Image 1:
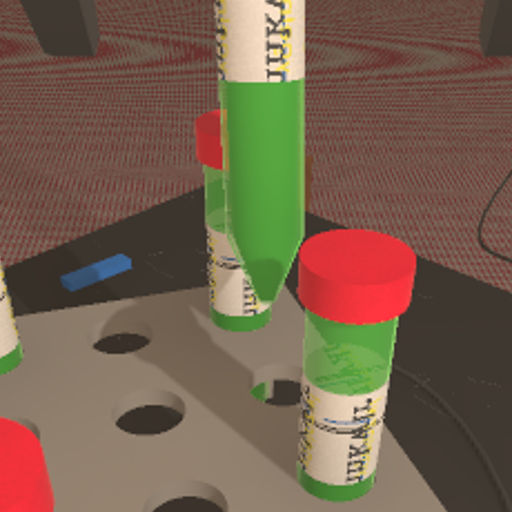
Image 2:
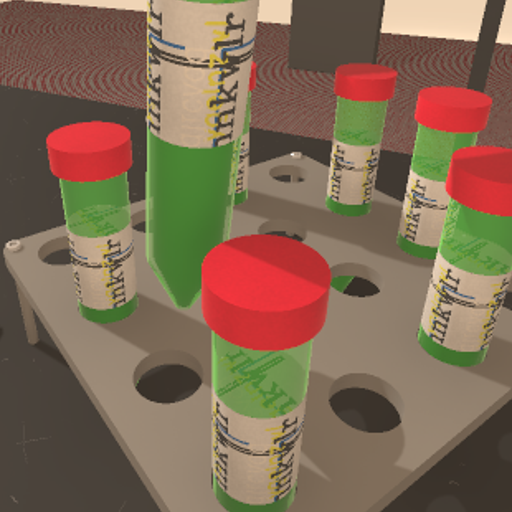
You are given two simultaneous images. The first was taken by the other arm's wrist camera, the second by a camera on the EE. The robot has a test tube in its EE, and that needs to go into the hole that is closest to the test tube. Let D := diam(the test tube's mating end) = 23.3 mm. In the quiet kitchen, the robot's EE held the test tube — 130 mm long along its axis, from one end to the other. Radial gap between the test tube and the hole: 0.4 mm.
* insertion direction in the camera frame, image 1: [-0.03, 0.74, 0.67]
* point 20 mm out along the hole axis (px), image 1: [283, 335]
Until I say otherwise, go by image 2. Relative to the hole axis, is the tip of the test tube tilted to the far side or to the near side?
far side
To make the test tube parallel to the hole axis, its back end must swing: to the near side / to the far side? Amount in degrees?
9.1 degrees to the far side
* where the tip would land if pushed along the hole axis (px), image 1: [265, 380]
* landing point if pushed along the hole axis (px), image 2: [186, 375]
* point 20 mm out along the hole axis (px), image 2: [165, 330]
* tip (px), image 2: [183, 302]
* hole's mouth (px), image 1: [282, 384]
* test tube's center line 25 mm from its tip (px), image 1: [264, 222]
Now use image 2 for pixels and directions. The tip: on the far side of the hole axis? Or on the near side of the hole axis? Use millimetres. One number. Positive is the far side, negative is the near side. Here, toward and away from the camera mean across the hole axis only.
-0.7
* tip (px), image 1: [266, 301]
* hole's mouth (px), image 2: [168, 375]
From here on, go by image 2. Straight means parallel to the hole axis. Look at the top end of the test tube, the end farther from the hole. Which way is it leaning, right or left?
Right
